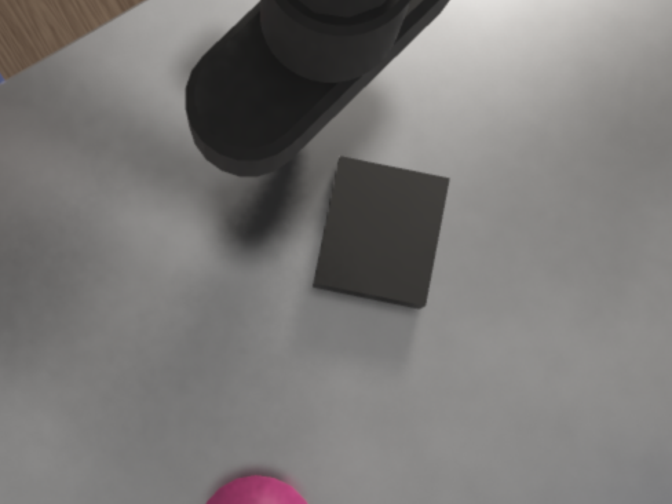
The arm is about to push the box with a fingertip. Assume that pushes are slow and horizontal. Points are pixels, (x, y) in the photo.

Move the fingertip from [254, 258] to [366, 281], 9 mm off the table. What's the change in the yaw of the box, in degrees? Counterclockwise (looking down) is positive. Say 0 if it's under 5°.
32
